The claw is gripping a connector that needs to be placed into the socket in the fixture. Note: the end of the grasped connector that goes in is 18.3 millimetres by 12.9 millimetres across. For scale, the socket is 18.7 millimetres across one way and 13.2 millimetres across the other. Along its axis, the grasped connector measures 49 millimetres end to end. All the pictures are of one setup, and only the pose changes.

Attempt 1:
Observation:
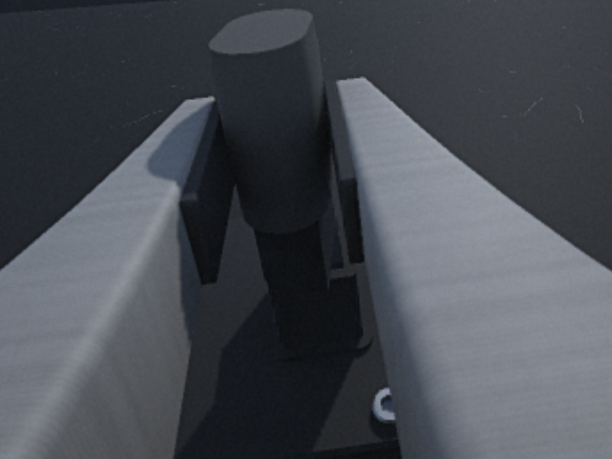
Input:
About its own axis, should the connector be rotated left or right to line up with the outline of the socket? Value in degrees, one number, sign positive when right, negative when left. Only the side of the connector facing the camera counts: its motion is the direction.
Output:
9.7

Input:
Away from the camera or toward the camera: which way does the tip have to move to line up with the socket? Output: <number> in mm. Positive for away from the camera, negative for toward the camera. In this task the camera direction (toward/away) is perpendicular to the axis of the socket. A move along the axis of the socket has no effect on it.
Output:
4.6

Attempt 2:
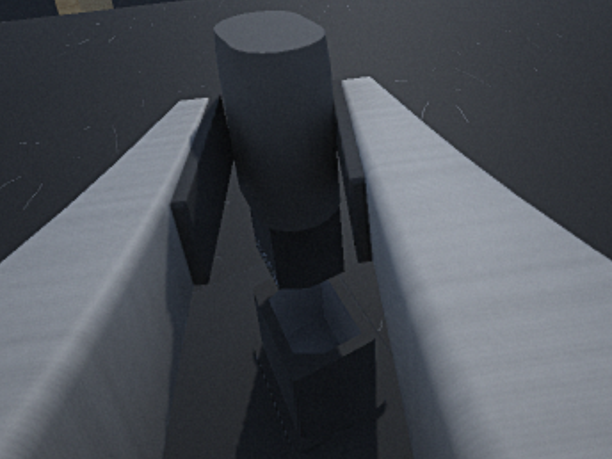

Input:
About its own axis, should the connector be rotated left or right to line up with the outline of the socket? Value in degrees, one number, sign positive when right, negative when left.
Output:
-0.8

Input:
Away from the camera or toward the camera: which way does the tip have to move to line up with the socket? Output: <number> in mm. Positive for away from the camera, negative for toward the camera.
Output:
-6.8

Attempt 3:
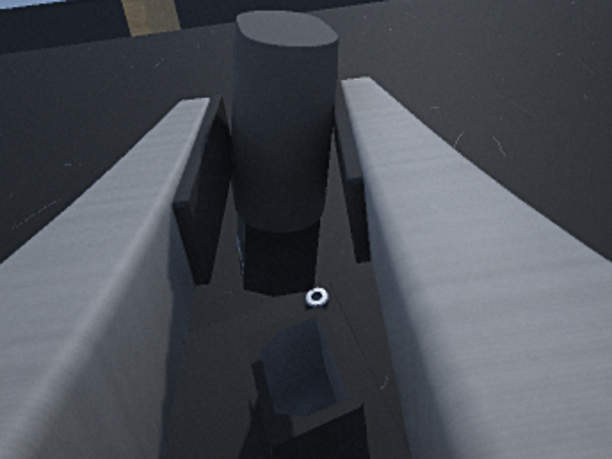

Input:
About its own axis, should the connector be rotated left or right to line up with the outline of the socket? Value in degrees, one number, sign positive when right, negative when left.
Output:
3.9

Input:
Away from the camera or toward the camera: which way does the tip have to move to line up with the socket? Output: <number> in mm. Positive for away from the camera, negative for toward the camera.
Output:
-11.9

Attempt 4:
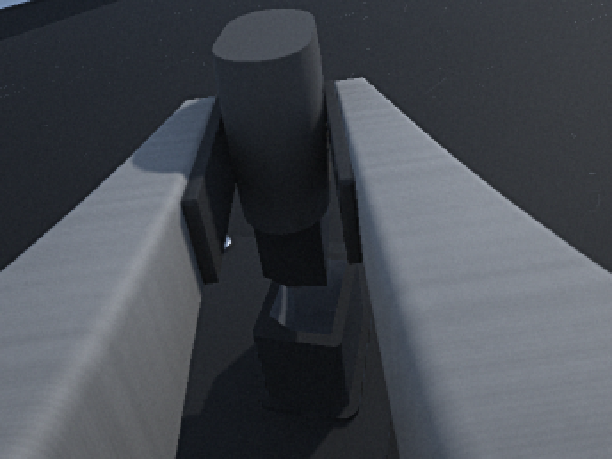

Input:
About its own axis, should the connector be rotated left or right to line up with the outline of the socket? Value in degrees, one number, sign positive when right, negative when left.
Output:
-9.7

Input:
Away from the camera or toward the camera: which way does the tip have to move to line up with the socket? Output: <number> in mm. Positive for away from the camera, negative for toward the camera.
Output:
-3.7

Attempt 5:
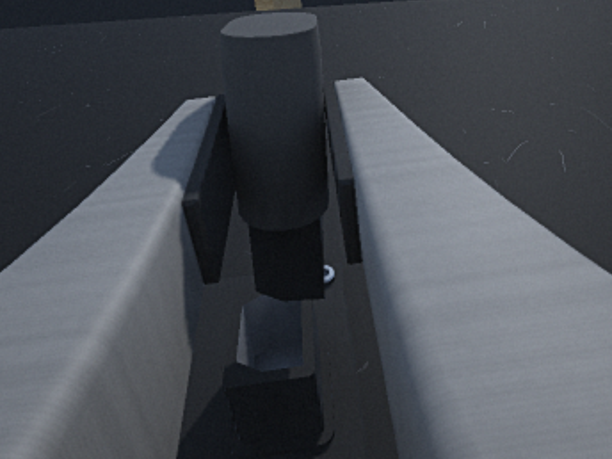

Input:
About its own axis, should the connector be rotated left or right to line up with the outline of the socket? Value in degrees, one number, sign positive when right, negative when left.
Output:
2.6

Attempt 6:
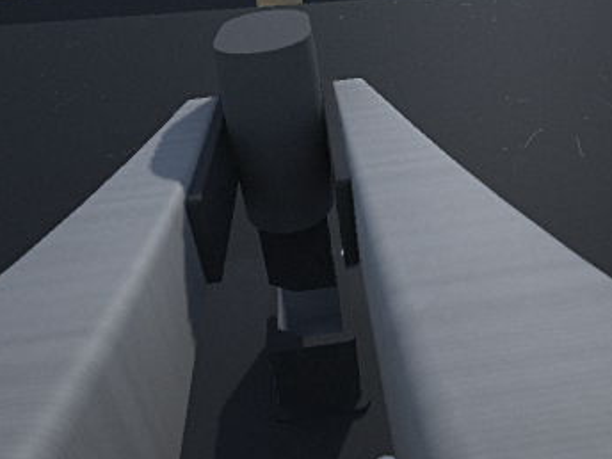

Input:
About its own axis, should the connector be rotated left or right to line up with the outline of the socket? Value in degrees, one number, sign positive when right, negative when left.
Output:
0.0

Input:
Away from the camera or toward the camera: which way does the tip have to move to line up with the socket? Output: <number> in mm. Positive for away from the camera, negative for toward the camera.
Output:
0.0

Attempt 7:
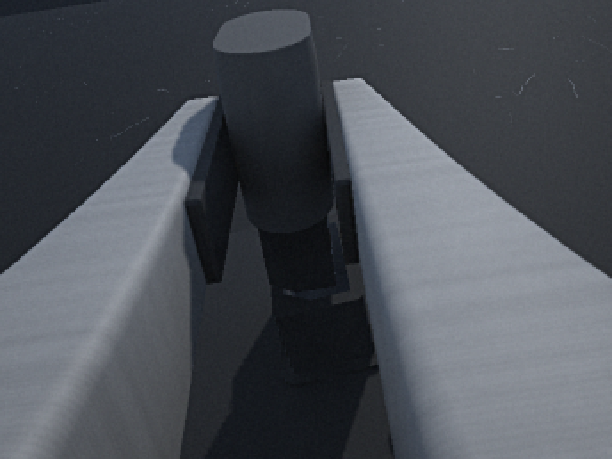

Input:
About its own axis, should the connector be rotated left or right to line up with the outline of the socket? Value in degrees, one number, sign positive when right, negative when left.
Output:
2.9

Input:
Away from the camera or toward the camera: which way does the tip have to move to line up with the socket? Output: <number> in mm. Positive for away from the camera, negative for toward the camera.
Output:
0.1
